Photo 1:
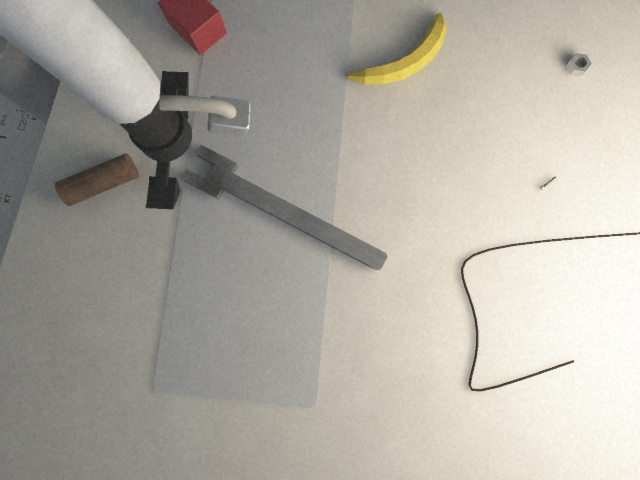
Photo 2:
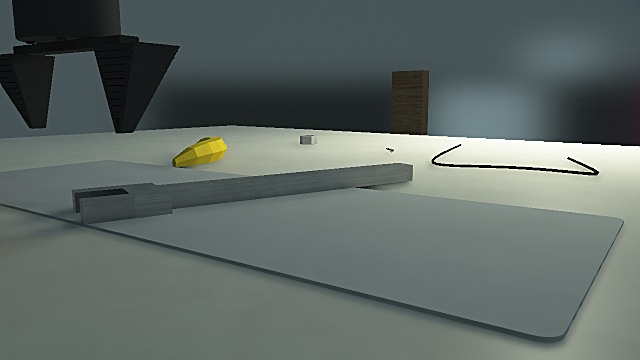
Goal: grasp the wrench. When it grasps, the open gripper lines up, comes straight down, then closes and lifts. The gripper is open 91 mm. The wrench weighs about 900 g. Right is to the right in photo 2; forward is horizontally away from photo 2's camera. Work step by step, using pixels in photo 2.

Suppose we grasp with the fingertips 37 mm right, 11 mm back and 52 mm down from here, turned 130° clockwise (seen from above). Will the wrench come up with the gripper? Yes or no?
Open fingertips: (56, 217) and (205, 207)
Their height above the table: 6 mm
Way in: clear.
The fingers overlap it by 8 mm from their tips.
They meet a corner or a slope.
That's too steep for friction to hold.
Answer: No
